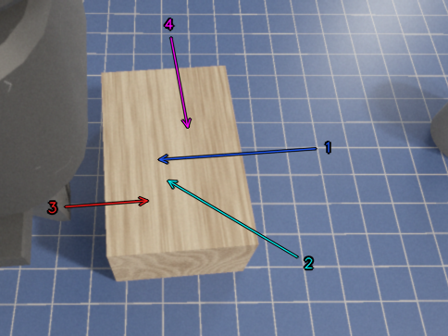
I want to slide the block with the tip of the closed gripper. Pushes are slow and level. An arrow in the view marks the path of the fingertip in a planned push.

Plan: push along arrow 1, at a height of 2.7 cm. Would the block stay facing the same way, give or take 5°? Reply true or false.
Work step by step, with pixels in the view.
The push goes from (315, 148) to (159, 159).
In the view, it goes mostly left.
The center of mass is at (171, 171). Projected to the push's height, it's at (172, 158).
The push's line passes through the center of mass.
Pushing left, through the center of mass, slides it with almost no turn.
Answer: true
